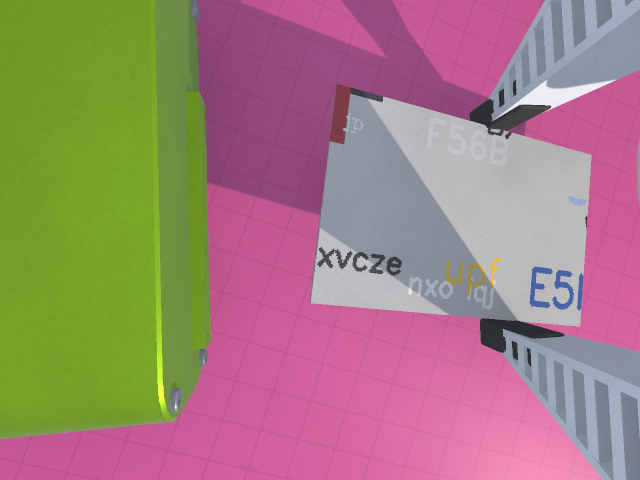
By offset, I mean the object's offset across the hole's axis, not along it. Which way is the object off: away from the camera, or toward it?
toward

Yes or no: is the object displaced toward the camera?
Yes

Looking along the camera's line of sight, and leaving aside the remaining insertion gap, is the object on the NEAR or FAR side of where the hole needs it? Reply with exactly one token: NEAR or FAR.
NEAR

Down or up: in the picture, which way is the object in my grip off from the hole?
up

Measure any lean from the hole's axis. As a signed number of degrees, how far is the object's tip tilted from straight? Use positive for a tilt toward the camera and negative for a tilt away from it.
+6°

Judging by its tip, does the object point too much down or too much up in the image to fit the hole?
up

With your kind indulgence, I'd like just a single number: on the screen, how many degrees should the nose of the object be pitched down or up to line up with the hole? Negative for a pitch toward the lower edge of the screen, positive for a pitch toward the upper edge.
-10°

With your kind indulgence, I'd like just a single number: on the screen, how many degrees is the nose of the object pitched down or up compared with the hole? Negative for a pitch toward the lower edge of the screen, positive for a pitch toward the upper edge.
+10°
